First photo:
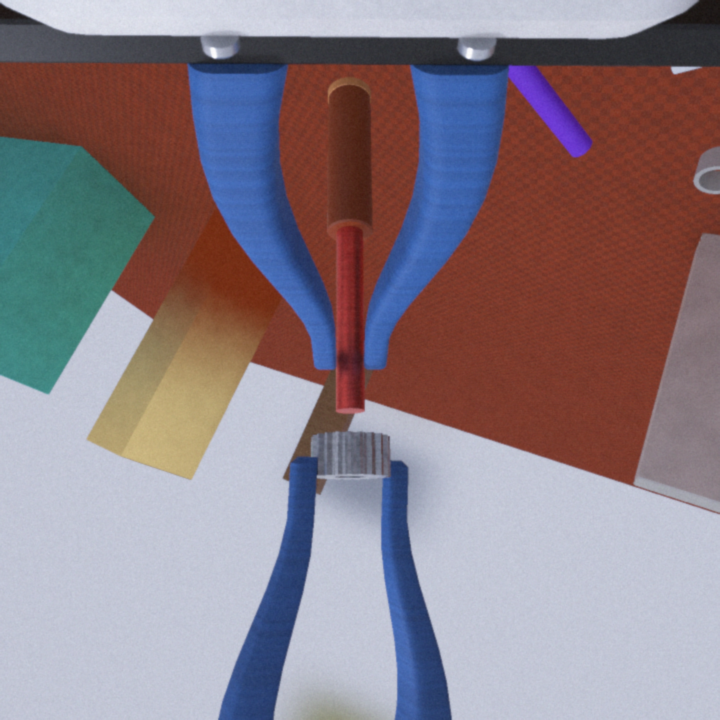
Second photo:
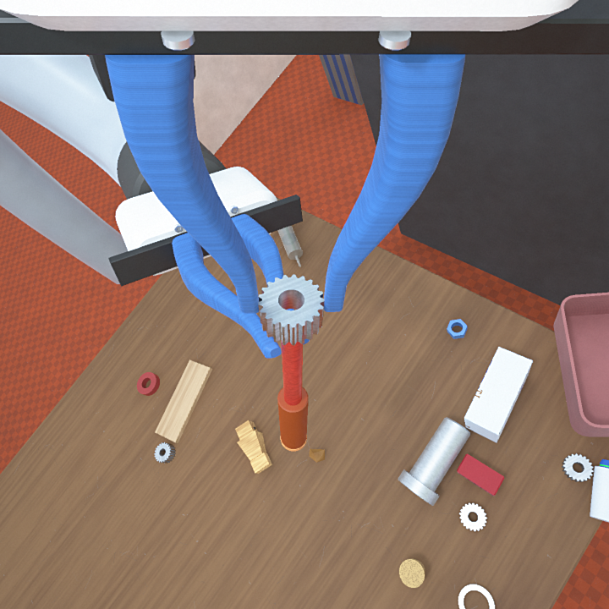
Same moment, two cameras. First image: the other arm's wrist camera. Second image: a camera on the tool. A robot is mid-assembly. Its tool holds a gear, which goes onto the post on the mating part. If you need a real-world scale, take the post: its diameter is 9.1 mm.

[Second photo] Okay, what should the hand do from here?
It's lined up and straight, so guide it straight on.
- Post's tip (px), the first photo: [350, 411]
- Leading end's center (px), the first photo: [350, 437]
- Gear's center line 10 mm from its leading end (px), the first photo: [350, 469]
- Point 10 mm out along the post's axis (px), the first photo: [350, 443]
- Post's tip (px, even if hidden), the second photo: [291, 330]
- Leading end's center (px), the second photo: [291, 318]
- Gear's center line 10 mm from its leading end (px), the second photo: [291, 303]
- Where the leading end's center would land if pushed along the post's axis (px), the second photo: [291, 330]
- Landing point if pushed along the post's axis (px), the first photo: [350, 411]
